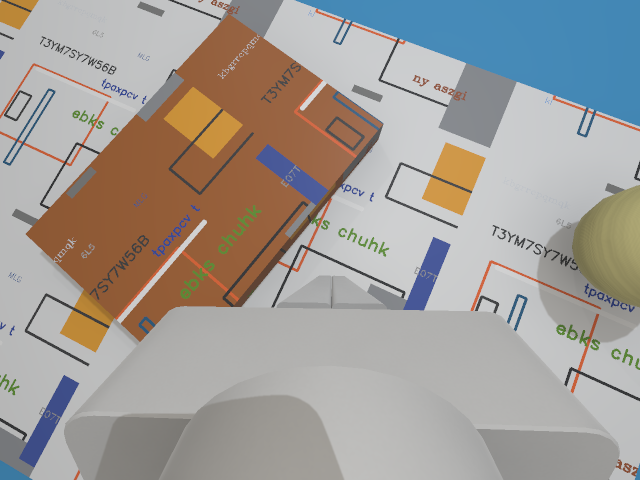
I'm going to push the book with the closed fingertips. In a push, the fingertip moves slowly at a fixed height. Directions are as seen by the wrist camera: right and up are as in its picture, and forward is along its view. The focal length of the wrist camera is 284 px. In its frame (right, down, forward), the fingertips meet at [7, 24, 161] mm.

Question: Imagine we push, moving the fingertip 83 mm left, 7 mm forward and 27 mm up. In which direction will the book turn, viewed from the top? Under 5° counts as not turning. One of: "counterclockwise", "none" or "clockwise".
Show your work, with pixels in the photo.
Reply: The push goes from [331, 281] to [189, 233].
In the photo, it goes mostly left.
The center of mass is at [211, 184].
The push's line passes below the center of mass.
Pushing left, below the center of mass, turns it clockwise.
Answer: clockwise
